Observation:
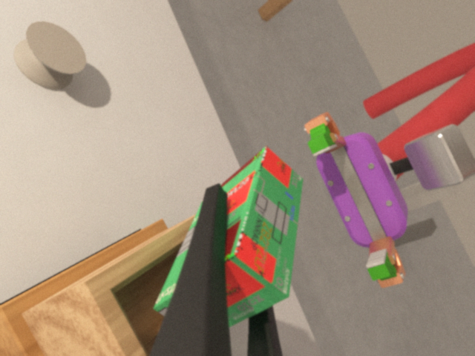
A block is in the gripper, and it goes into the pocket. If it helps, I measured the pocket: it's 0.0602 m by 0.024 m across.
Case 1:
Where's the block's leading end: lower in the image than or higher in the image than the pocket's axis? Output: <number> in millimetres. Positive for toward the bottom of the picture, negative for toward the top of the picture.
-4.6

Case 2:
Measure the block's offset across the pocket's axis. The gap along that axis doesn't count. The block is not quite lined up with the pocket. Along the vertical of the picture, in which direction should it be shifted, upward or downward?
Downward
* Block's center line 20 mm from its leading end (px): (233, 239)

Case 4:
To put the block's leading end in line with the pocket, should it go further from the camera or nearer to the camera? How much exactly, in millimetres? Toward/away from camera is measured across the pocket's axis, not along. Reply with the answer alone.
3.5 mm nearer

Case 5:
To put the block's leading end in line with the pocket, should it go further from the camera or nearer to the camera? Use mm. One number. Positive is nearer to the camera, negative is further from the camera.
3.5

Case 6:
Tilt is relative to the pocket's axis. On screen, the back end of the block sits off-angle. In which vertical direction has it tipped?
Up

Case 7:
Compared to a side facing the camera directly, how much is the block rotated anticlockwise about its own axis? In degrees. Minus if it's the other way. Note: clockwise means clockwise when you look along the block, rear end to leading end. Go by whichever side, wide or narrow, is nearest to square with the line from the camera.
27
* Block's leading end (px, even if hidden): (201, 261)

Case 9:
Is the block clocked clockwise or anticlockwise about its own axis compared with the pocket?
Anticlockwise
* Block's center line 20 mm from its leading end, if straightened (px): (238, 246)

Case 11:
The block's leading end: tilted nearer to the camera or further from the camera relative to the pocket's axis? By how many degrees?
2 degrees further

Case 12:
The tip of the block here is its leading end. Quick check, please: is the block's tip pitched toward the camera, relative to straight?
No
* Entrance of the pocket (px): (190, 278)
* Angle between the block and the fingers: 80 degrees
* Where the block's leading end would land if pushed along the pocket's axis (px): (192, 265)
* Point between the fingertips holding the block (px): (237, 223)
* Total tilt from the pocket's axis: 9 degrees
